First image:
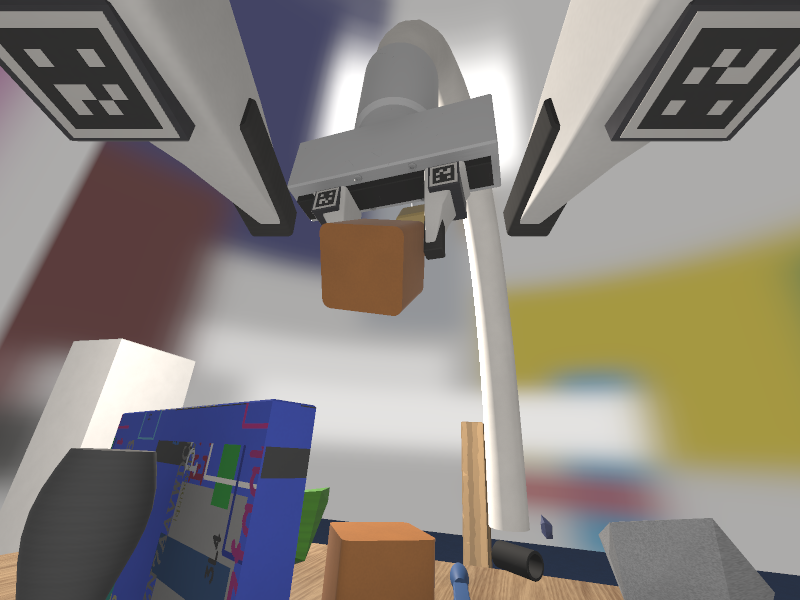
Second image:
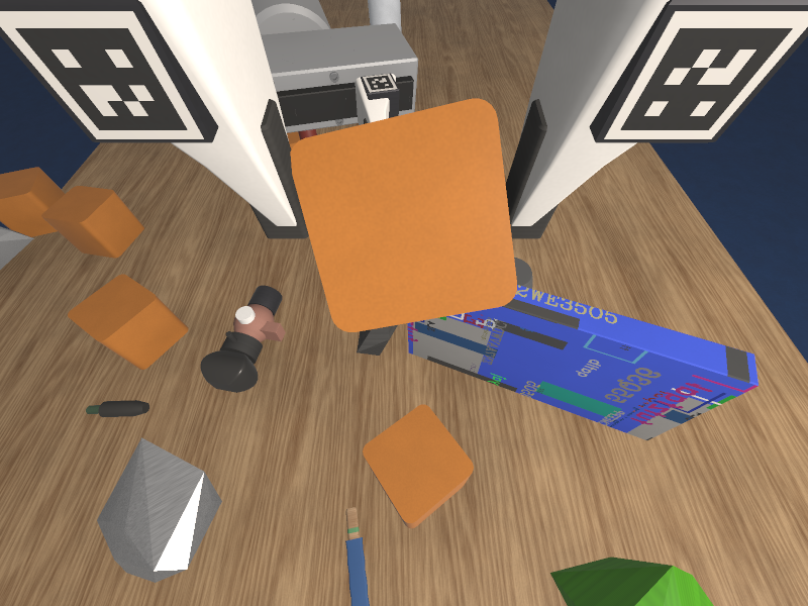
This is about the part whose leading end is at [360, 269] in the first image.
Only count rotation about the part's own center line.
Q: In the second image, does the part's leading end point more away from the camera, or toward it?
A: away
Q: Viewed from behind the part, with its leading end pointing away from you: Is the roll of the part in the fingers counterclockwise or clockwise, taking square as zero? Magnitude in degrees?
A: 12° counterclockwise
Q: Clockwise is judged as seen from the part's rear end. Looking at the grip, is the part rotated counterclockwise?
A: yes
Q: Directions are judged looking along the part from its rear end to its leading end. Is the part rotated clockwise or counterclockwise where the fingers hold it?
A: counterclockwise
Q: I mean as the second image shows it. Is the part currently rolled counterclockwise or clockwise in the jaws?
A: counterclockwise
